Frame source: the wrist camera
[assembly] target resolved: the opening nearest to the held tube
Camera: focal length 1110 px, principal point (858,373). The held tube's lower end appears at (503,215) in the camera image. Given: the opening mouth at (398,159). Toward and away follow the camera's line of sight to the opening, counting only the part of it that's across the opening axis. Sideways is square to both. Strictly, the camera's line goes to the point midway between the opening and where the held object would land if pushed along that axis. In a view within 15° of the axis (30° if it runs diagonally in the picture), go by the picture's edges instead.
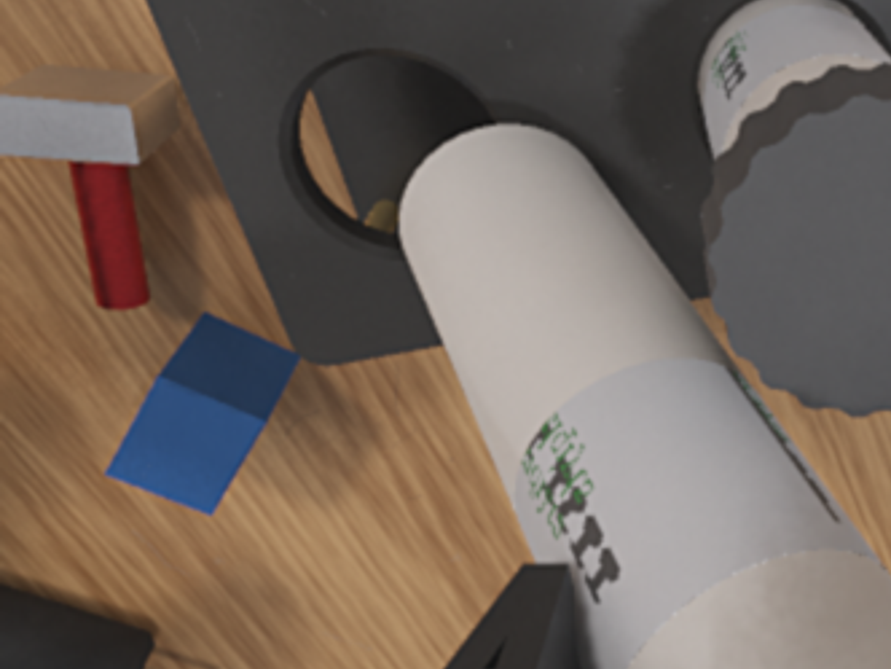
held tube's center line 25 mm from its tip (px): (557,309)
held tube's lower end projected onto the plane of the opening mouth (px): (509,191)
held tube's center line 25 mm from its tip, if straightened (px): (485,290)

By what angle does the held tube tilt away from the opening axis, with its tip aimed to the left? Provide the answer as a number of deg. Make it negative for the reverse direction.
20.6
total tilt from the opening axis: 20.6°
